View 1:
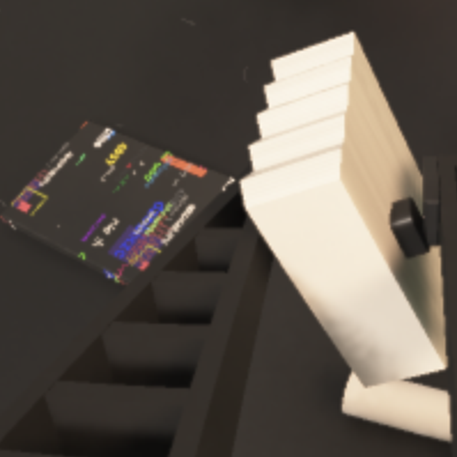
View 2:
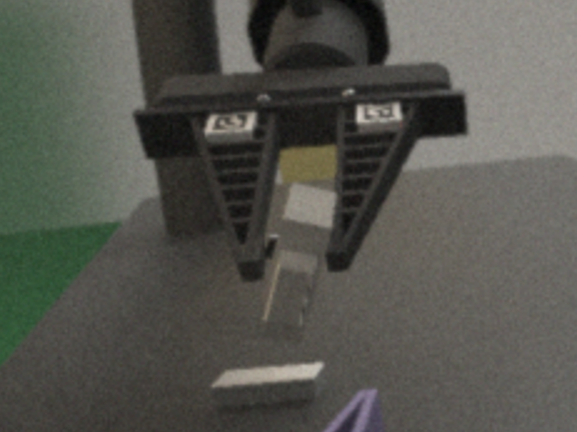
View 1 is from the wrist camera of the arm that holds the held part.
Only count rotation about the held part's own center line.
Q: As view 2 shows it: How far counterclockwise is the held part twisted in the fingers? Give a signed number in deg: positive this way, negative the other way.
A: -20.9
